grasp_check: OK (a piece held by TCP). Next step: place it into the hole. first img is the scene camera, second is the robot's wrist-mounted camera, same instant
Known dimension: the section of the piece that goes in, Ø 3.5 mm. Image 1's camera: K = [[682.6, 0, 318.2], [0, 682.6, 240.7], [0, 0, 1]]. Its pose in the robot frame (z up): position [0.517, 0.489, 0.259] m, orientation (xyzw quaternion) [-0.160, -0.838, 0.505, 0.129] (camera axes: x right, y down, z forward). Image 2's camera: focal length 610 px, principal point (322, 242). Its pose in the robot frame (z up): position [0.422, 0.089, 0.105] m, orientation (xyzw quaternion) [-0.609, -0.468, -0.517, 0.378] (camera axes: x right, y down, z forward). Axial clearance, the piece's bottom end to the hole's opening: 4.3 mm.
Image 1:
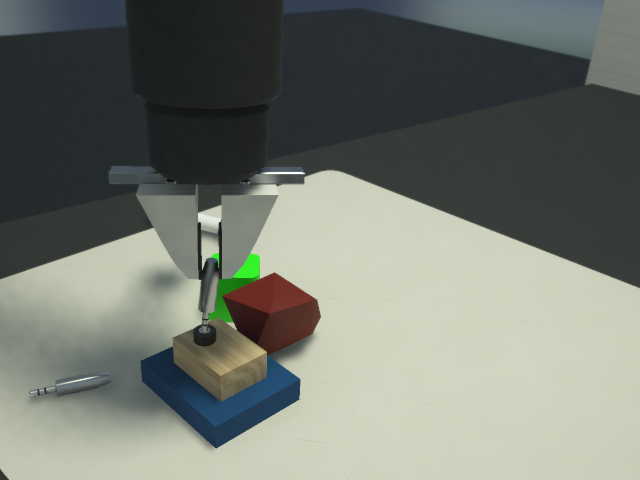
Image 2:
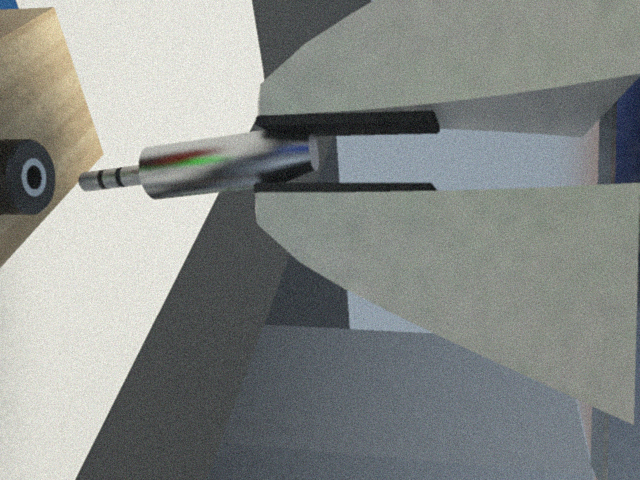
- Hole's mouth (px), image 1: (204, 330)
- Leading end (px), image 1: (204, 331)
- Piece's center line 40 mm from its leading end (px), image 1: (211, 265)
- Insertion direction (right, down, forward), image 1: [-0.06, 0.89, 0.46]
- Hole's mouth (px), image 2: (34, 177)
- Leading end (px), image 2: (82, 182)
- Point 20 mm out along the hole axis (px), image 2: (145, 178)
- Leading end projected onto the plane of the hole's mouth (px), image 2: (60, 182)
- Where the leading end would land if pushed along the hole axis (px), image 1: (204, 337)
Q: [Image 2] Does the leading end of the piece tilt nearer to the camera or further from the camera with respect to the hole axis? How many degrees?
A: Further, 3 deg
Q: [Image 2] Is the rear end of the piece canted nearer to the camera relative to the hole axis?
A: Yes
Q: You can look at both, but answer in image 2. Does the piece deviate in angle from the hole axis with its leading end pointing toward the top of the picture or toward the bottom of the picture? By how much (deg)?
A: Down, 7 deg
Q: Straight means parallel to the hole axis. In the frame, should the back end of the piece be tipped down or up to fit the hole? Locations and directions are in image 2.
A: down
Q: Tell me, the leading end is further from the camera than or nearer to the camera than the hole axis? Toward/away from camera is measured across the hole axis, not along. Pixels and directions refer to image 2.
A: Further
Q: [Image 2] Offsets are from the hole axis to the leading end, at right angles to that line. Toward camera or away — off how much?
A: 7.3 mm away from the camera.
